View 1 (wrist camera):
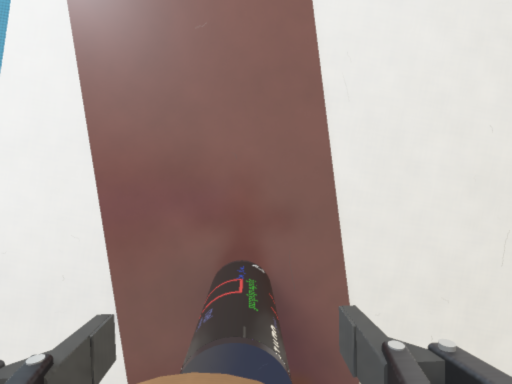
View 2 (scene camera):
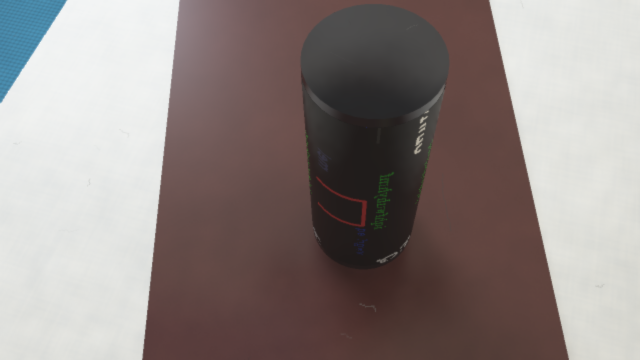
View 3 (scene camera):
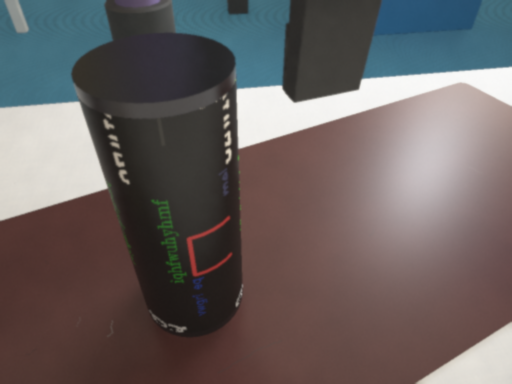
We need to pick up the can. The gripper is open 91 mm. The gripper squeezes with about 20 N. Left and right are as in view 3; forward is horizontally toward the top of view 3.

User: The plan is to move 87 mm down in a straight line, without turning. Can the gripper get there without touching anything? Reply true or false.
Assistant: false
